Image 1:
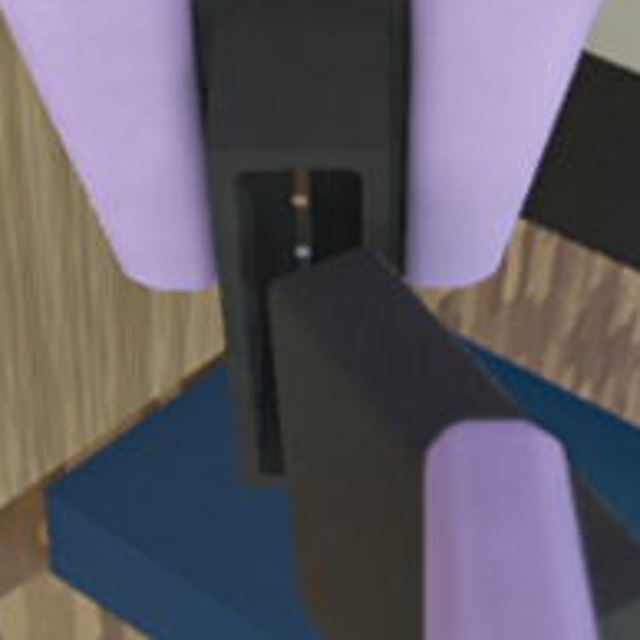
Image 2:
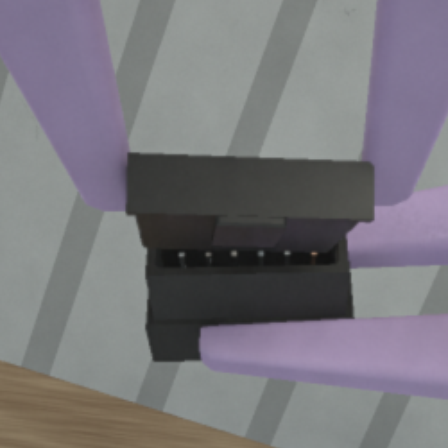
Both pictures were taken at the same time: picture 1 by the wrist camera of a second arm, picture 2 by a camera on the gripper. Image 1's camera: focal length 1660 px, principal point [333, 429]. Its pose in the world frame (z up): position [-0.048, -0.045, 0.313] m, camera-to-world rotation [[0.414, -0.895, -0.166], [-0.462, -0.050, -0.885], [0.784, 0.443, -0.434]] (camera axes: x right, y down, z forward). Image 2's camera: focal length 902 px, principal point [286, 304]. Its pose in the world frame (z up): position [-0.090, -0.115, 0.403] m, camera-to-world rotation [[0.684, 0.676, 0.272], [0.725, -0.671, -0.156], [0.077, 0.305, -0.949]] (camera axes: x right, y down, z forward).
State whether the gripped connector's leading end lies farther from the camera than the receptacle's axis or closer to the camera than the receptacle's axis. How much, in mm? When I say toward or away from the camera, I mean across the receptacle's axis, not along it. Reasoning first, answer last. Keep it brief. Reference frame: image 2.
Image 2: leading end at [236, 228], receptacle at [247, 247]
Image 1: leading end at [330, 437], receptacle at [305, 339]
Let g be the gap along the axis, d the offset away from image 2's camera, and s the offset to the right in image 2
s ≈ -1.4 mm
In image 2 it looks 2.9 mm out along the axis: 0.61 g + 0.79 d + 0.01 s = 2.9
In image 1 it looks 1.6 mm across the axis (right is positive): -1.0 d - 0.09 s = 1.6
Solving: g = 6.7 mm, d = -1.5 mm
=> Closer, 1.5 mm
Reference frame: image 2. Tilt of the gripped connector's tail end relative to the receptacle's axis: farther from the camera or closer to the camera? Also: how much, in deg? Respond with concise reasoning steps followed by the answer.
Leading end at [236, 228]
20 mm back along its center line: [247, 201]
If it were straight, that would be at [230, 133]
The difference has a component of 55.0 px closer to the camera
At about 5.68 px/mm, that's 55.0 / 5.68 = 9.7 mm
Its tail end leans asin(9.7 / 20) = 29° that way, so its leading end points farther from the camera
=> Closer, 29°
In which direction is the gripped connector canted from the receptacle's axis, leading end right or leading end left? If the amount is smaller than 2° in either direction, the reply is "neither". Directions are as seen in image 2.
Left
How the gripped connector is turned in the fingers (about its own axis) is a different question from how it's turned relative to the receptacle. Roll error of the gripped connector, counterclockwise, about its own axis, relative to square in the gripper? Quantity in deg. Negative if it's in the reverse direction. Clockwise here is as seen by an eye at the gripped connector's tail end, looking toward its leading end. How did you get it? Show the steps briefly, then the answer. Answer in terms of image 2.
Across its leading end, its midline runs from [142, 226] to [329, 231]
Square in the fingers, that would run from [142, 228] to [329, 228]
So it's rolled about 2° clockwise
=> -2
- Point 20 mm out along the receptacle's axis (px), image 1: [300, 612]
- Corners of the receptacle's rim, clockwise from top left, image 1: [232, 170], [363, 169], [364, 475], [258, 475]
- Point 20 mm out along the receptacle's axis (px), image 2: [242, 159]
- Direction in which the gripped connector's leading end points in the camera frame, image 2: [-0.12, 0.10, 0.99]
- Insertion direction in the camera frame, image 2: [0.00, 0.56, 0.83]
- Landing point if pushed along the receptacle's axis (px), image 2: [238, 256]
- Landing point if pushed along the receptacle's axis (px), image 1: [331, 352]
